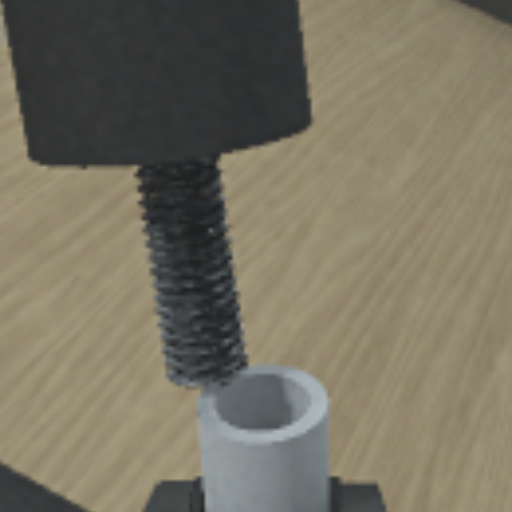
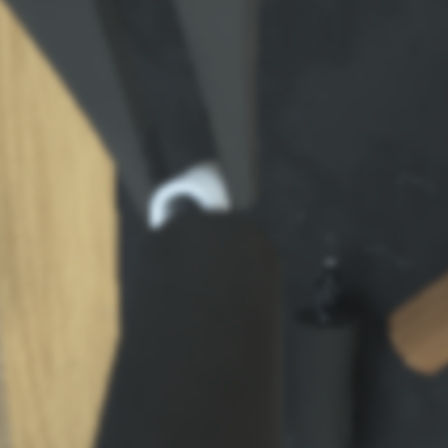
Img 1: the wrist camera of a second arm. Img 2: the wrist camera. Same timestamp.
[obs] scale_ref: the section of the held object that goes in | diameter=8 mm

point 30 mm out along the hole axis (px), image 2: (139, 250)
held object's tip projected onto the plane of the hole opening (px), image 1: (208, 380)

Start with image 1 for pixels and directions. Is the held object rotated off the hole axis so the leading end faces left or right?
right

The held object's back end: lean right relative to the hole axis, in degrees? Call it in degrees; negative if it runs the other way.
-4
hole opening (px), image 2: (183, 216)
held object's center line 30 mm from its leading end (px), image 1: (160, 51)
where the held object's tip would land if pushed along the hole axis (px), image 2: (216, 226)
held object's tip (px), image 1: (207, 372)

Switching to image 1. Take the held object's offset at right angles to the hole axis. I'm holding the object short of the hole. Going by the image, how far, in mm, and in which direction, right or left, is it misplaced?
5 mm, left

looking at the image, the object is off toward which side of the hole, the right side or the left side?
the left side
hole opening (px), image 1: (262, 401)

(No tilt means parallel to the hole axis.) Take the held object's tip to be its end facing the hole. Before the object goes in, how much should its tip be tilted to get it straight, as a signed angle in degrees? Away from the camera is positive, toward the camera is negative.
+13°

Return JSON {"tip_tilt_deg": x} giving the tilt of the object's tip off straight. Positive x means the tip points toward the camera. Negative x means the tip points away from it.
{"tip_tilt_deg": 13}
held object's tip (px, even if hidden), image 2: (215, 227)
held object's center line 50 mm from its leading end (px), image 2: (199, 355)
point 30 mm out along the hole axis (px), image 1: (249, 92)

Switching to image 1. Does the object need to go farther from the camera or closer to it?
Closer to the camera, by 4 mm.

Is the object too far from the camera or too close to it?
Too far from the camera, by 4 mm.
